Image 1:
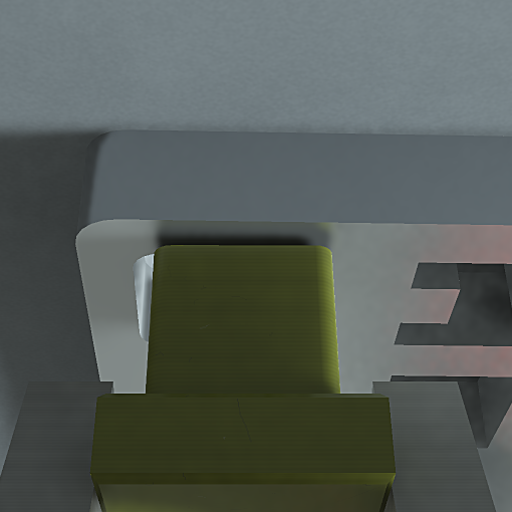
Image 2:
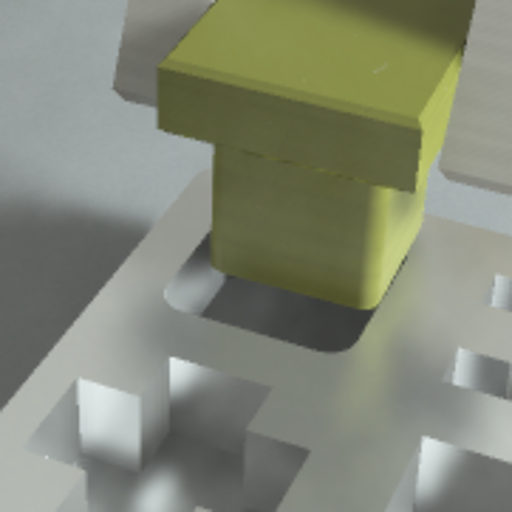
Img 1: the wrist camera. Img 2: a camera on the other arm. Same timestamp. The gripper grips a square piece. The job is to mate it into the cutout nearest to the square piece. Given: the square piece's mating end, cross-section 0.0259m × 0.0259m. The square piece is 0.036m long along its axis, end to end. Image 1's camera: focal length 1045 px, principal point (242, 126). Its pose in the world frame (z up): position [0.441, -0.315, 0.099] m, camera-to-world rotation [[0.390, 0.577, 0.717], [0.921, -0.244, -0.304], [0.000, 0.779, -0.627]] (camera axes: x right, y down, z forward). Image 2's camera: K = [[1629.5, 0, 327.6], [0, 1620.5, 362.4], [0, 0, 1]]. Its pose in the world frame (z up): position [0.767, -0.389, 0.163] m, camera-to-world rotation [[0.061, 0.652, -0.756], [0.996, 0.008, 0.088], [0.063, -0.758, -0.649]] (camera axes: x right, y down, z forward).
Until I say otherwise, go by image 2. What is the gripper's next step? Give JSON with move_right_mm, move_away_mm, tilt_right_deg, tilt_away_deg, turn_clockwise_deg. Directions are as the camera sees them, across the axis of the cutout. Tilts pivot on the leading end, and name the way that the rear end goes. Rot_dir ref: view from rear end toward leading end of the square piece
{"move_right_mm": -4.2, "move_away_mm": -6.1, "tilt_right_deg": 0, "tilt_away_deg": 0, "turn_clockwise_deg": 2}
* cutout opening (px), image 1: (229, 303)
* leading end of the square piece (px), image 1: (242, 290)
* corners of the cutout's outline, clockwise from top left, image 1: (131, 253), (330, 256), (314, 347), (141, 345)
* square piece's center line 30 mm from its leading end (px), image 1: (242, 485)
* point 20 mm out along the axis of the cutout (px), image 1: (228, 423)
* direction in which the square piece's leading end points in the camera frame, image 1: [0.00, -0.78, 0.63]
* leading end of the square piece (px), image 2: (318, 241)
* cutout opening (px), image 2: (287, 273)
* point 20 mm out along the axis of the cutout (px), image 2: (294, 160)
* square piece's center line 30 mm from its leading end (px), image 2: (331, 67)
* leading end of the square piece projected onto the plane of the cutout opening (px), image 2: (318, 250)
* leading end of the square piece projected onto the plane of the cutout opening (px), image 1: (242, 281)
